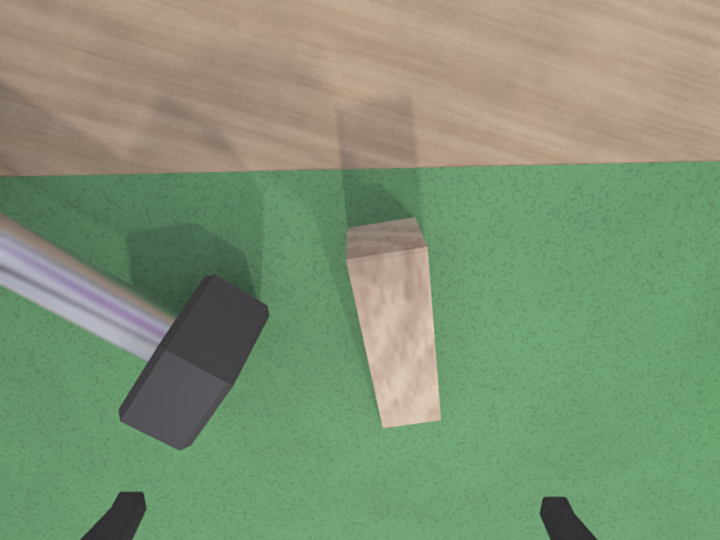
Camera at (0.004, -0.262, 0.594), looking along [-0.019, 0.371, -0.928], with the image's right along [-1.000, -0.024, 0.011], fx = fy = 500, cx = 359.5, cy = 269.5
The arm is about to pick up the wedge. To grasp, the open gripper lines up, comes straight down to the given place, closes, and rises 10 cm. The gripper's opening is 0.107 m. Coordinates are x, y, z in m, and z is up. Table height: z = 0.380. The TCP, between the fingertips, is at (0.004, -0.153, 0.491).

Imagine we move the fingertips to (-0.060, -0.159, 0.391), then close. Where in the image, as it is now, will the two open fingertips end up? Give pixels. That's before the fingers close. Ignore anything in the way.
(373, 314) and (607, 318)

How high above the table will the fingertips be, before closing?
0.011 m

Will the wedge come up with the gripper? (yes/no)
no

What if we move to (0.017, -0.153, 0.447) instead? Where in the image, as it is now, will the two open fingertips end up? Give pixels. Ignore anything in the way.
(157, 399) and (460, 403)

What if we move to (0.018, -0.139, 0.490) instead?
(104, 534) and (482, 538)
